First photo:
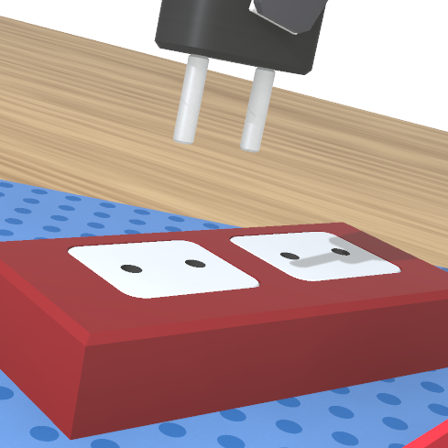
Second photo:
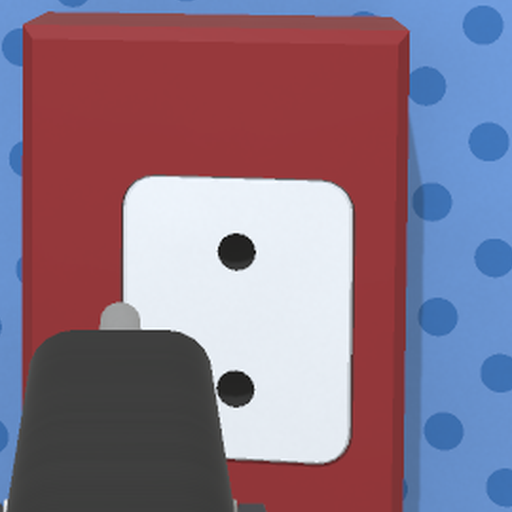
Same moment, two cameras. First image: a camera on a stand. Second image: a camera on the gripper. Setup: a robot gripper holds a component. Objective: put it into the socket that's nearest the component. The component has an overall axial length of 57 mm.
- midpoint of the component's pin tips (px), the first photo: (216, 147)
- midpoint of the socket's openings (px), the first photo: (164, 266)
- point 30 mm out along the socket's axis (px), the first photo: (187, 144)
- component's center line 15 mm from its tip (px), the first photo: (230, 77)
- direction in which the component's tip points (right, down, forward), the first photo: [-0.18, 0.96, 0.22]
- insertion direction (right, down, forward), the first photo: [-0.16, 0.92, 0.35]
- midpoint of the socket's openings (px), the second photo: (236, 320)
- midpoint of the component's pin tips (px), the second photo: (120, 401)
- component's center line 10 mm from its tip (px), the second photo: (120, 450)
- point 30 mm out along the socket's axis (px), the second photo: (232, 412)
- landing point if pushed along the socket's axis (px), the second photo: (146, 303)
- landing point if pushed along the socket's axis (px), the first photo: (188, 286)
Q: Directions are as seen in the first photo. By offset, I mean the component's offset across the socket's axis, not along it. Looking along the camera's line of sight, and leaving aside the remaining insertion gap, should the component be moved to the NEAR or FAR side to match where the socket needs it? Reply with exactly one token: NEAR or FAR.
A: FAR
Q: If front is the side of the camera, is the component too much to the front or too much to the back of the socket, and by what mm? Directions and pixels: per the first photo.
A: Too much to the front, 10.6 mm.
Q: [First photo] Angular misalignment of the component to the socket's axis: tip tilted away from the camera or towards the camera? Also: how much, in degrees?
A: 8.2° towards
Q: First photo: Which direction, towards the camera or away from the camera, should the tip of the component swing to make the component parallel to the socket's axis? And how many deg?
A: 8.2° away
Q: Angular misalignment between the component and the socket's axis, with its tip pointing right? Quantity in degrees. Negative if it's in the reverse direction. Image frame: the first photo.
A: 0.1
